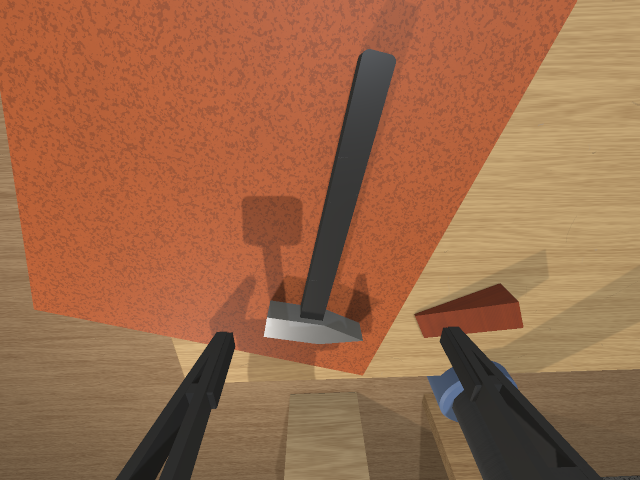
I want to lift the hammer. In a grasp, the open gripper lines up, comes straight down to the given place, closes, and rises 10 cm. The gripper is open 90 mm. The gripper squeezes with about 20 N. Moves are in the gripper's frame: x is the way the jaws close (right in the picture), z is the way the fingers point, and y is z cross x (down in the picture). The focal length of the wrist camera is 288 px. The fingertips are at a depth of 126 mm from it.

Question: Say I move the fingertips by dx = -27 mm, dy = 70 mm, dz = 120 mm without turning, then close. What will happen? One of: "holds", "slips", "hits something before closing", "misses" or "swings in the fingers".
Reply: holds

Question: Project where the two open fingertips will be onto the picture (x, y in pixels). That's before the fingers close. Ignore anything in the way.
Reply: (246, 295) and (344, 293)
